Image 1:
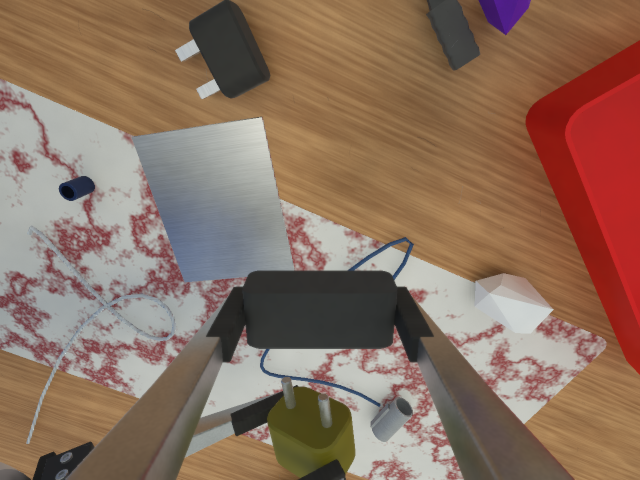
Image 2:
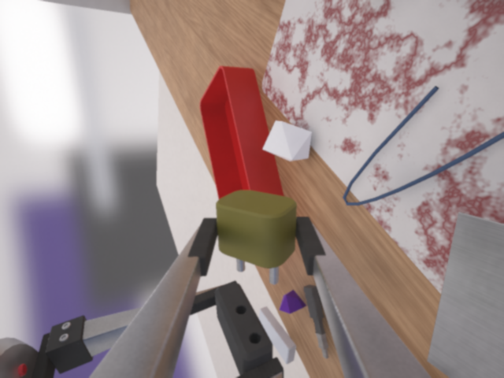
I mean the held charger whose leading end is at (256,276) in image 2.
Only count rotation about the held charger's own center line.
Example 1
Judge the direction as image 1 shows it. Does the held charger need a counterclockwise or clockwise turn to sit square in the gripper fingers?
clockwise
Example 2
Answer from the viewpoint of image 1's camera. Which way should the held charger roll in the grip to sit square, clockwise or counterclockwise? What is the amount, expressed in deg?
clockwise, 31.5 deg
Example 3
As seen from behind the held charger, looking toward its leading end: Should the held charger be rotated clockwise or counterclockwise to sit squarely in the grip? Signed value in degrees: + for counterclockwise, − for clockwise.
31.5
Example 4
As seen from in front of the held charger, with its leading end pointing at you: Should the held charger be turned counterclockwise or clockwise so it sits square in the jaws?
clockwise
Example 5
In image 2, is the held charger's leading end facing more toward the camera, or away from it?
away
